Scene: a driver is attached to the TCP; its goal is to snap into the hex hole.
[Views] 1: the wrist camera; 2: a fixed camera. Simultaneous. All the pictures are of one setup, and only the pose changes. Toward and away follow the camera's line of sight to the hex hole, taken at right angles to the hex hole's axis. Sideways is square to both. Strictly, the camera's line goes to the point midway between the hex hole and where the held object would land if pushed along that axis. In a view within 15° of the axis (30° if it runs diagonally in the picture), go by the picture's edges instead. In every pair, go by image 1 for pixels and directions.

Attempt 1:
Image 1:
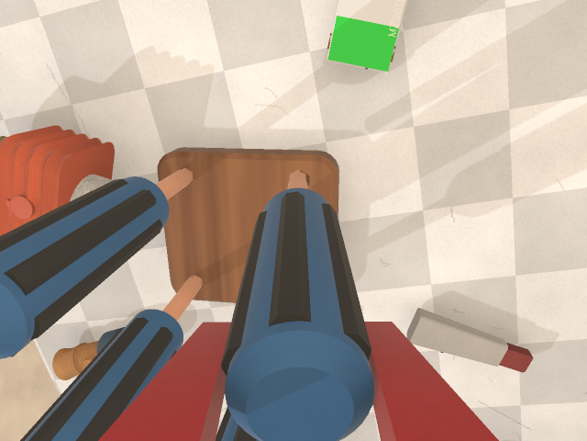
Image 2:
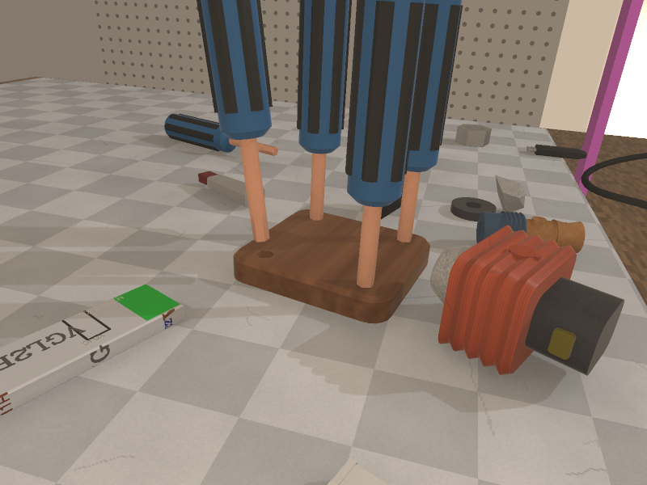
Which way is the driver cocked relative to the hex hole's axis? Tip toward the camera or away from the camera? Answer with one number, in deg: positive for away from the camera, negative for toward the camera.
4

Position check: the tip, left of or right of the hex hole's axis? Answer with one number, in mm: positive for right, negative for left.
-1.3

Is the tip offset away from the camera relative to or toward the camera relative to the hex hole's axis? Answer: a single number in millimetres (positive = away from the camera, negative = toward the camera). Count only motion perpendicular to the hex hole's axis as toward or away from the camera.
-2.3

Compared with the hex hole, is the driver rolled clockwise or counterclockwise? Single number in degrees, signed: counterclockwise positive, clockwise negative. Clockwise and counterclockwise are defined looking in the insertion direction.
0

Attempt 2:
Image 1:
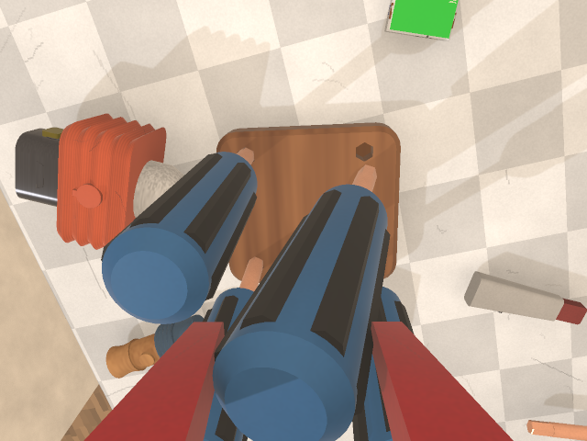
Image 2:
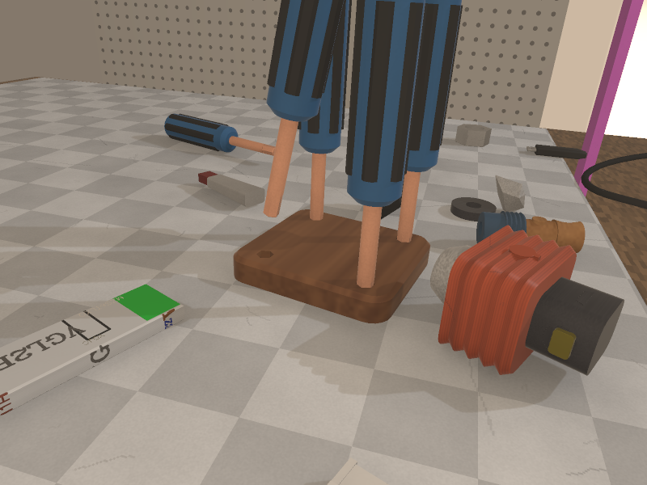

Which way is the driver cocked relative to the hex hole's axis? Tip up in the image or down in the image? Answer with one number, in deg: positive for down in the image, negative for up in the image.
-1

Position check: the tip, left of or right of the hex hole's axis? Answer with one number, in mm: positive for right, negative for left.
-0.1

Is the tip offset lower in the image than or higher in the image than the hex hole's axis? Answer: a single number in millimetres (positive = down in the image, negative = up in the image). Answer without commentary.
4.0

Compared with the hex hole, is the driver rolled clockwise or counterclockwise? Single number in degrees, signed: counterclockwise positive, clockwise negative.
13

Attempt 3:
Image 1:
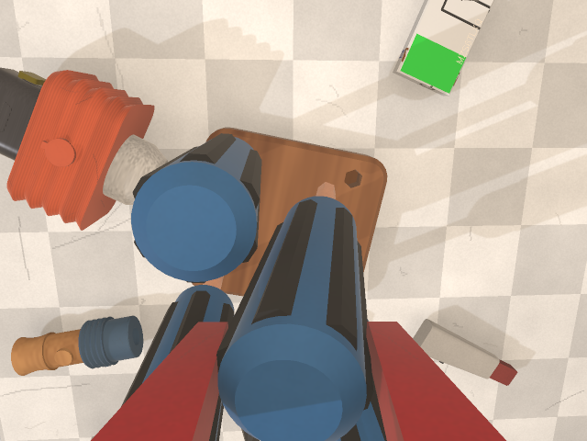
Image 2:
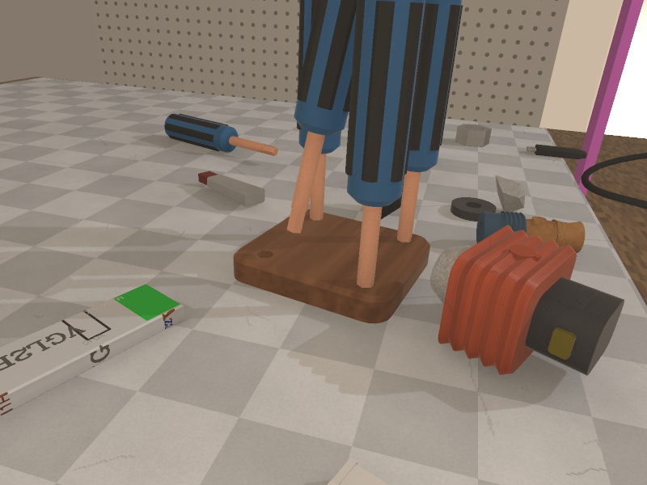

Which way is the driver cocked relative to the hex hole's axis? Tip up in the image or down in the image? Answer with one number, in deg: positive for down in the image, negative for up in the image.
-3

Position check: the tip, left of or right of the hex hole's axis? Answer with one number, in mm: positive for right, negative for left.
-11.8

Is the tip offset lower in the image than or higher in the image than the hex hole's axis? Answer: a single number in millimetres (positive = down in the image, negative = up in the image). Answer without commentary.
2.2

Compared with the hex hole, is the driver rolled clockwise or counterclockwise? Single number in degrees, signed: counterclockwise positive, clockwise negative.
21
